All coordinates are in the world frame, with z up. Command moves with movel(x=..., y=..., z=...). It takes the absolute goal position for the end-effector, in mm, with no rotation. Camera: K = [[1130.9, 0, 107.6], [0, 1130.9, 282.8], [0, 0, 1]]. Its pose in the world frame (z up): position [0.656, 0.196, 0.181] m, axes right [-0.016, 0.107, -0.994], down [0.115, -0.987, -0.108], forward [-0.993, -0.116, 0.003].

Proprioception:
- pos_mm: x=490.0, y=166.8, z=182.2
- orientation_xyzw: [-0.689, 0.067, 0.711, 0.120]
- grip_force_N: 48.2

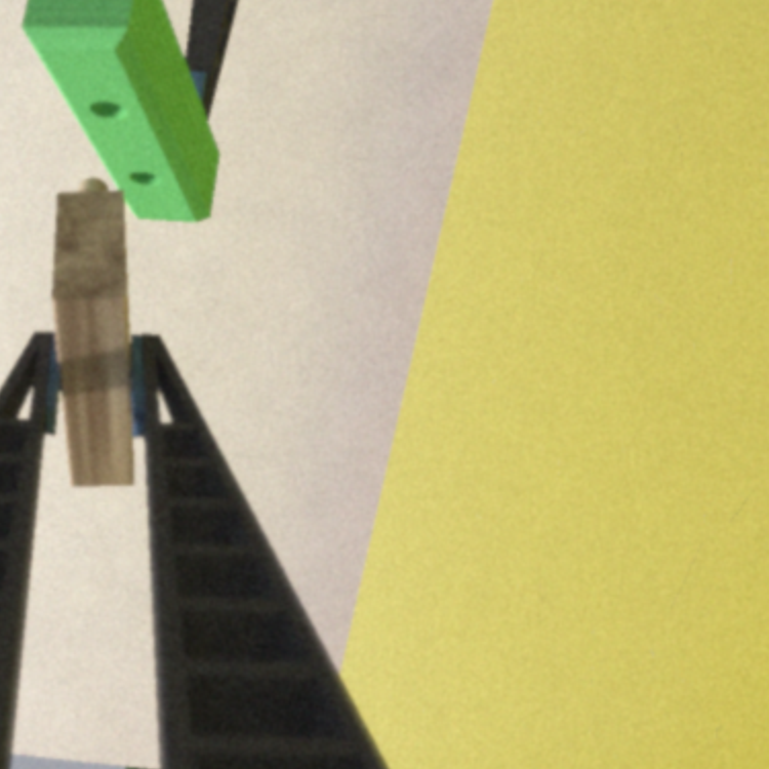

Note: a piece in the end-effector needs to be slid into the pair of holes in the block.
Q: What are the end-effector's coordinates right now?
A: x=490.0, y=166.8, z=182.2
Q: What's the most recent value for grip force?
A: 48.2 N
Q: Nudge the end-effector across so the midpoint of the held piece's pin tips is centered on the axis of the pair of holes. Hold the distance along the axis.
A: movel(x=485.2, y=164.5, z=180.7)
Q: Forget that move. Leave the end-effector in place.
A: movel(x=490.0, y=166.8, z=182.2)
